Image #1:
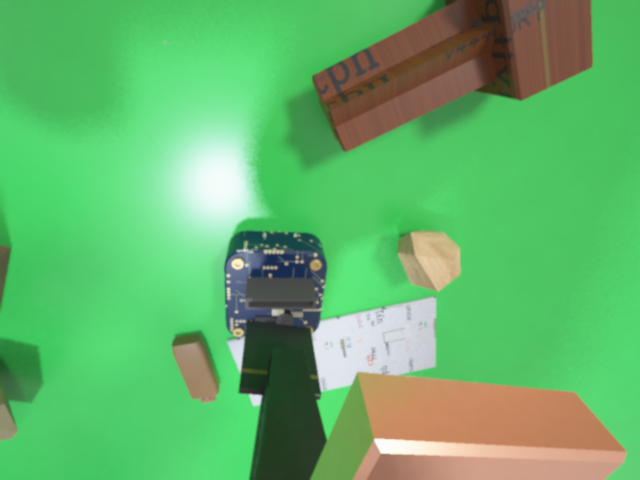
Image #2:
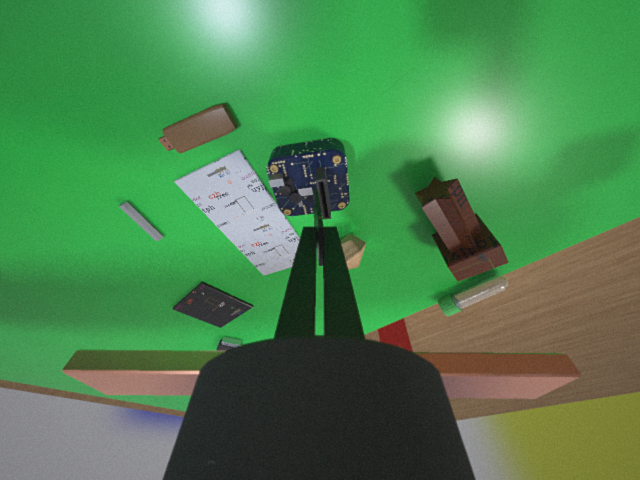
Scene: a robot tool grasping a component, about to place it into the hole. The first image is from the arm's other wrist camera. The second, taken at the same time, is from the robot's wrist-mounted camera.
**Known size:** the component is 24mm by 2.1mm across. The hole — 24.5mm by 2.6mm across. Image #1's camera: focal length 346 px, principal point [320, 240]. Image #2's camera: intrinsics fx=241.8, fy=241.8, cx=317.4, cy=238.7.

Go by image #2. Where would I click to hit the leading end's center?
[315, 207]
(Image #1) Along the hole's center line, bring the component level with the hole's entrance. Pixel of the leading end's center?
[278, 313]
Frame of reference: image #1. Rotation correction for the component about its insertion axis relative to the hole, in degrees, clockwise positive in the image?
-9
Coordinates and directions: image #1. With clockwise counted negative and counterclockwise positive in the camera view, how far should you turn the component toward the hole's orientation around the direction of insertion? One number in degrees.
+9°
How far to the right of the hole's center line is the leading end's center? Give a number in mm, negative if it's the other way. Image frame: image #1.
-1
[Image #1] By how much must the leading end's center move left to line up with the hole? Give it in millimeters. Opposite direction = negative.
-1
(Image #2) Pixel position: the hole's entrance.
[324, 200]
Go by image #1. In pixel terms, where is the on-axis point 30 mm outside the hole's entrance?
[283, 366]
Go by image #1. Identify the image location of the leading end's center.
[278, 325]
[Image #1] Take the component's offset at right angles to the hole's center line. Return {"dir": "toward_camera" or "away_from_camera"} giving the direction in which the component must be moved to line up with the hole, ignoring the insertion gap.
{"dir": "toward_camera"}
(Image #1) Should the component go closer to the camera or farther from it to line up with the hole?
Closer
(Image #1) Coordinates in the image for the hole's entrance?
[281, 304]
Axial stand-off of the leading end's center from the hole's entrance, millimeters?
7 mm
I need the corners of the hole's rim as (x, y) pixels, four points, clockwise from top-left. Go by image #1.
[248, 301], [313, 301], [312, 306], [248, 306]
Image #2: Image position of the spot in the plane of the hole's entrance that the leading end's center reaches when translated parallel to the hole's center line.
[315, 200]
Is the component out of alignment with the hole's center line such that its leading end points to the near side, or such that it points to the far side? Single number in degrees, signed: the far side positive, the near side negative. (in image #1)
6
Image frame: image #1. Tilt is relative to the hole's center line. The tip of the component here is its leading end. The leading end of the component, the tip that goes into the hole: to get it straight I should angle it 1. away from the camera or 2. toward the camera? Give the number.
2
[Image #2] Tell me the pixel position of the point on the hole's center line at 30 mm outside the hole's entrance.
[324, 236]
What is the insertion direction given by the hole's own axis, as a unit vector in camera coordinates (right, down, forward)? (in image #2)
[0.01, -0.68, 0.73]
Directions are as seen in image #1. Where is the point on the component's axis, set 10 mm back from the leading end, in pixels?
[279, 343]
